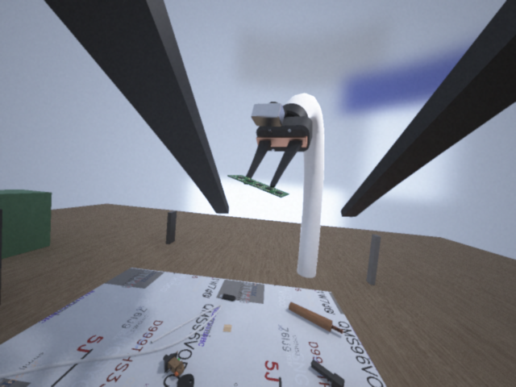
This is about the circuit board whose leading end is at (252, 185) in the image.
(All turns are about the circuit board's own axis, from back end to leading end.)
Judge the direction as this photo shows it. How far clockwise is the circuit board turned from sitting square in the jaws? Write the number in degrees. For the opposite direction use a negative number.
14
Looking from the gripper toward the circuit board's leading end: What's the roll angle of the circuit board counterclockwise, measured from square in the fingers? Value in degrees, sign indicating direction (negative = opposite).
14
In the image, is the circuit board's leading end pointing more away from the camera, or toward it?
toward
